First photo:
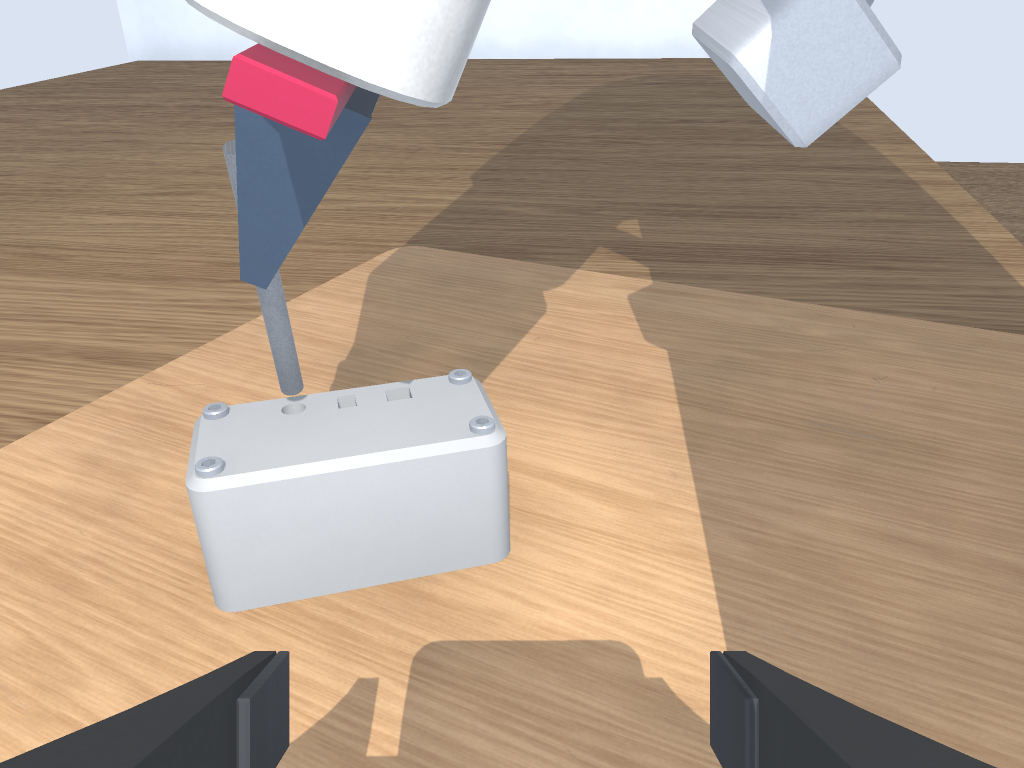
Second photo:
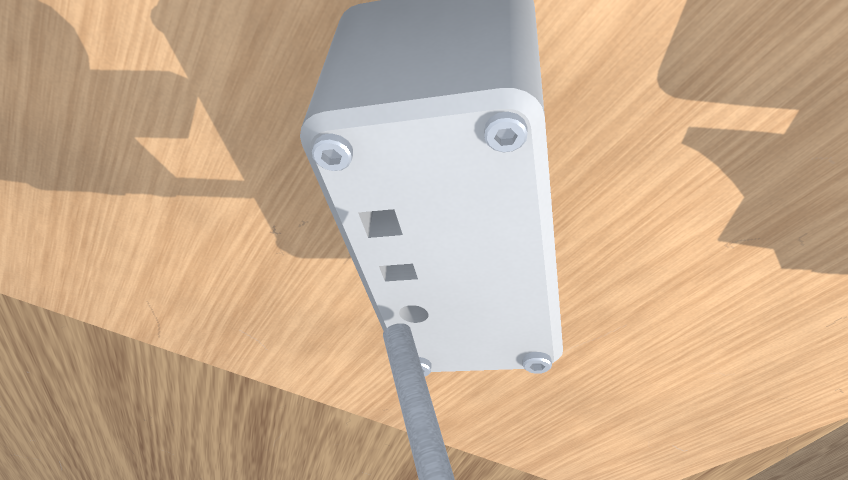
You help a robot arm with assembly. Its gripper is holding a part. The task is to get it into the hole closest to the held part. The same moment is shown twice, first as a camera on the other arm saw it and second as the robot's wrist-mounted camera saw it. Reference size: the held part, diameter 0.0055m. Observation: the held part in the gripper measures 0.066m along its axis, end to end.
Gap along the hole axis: 0.0044 m
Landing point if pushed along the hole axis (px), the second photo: [399, 313]
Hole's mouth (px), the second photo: [413, 314]
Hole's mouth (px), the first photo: [293, 408]
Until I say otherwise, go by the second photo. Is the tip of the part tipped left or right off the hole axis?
Left
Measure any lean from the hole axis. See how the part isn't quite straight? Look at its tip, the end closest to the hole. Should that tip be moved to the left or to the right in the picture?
Right
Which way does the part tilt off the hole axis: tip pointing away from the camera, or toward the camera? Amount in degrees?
Away, 4°
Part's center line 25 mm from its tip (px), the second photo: [429, 452]
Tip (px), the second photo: [396, 332]
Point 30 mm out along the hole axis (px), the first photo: [274, 293]
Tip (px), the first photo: [292, 387]
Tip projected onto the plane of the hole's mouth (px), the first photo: [294, 403]
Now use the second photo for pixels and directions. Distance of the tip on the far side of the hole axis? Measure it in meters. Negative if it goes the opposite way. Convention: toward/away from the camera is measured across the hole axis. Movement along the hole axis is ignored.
+0.0005
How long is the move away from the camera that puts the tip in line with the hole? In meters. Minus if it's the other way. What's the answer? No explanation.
-0.0005
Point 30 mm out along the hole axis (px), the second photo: [396, 463]
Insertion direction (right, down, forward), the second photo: [0.09, -0.73, 0.68]
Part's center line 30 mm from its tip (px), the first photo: [270, 292]
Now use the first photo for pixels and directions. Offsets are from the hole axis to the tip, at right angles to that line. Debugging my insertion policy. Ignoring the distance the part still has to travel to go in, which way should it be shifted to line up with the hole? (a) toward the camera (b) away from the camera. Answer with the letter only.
a
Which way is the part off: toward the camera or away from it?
Away from the camera, 2.9 mm.
